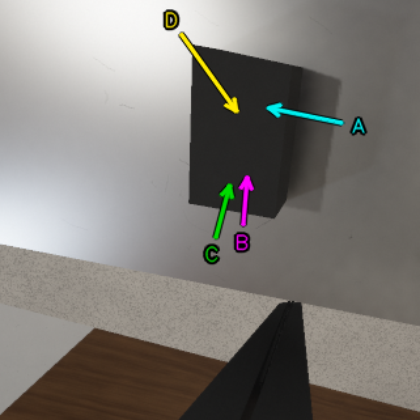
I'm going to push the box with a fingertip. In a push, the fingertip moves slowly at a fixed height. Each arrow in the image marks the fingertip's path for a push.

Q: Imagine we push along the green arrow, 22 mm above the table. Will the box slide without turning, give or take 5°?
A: Yes
